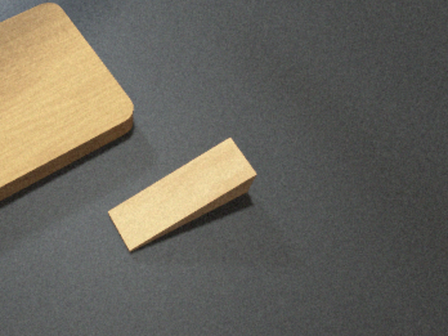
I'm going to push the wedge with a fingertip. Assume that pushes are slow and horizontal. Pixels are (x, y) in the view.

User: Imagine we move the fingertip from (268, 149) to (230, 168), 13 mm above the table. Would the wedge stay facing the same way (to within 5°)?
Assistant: Yes
